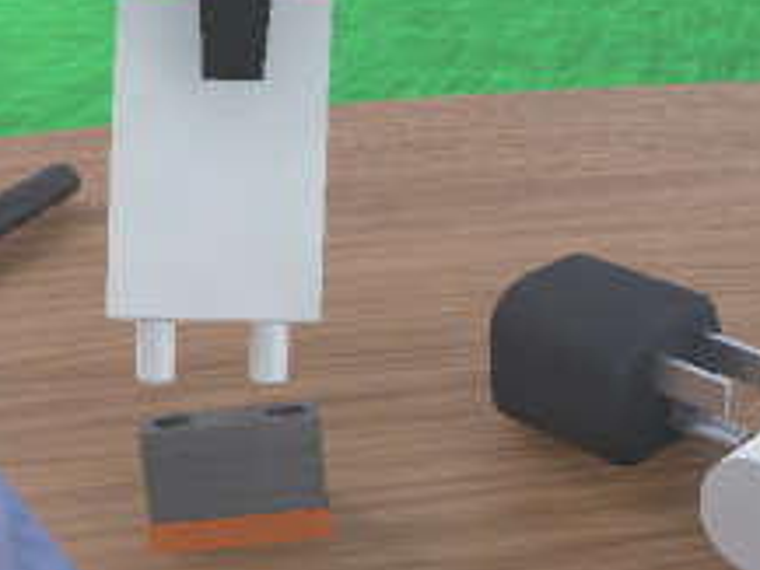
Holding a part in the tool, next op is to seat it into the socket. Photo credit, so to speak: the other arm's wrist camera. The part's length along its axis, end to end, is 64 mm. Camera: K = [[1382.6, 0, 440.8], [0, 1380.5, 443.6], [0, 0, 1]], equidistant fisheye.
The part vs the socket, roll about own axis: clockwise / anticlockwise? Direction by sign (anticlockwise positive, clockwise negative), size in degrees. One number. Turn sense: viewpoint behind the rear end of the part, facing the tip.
3

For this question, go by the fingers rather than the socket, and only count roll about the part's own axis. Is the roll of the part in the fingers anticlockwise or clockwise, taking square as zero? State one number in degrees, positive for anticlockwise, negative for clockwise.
3

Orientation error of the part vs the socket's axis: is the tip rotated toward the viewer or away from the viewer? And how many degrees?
7 degrees toward

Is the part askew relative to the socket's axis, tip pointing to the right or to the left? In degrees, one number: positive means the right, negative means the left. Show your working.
Tip at (212, 382)
30 mm back along its center line: (216, 200)
If it were straight, that would be at (193, 202)
The difference has a component of 22.8 px to the right
At about 6.14 px/mm, that's 22.8 / 6.14 = 3.7 mm
Its rear end leans asin(3.7 / 30) = 7° that way, so its tip points to the left
So: -7
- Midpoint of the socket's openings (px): (229, 416)
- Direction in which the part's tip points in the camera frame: [-0.04, 0.99, 0.15]

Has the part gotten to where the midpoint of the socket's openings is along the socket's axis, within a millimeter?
No
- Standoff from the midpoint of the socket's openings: 6.2 mm
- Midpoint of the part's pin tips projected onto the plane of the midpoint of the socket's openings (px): (216, 417)
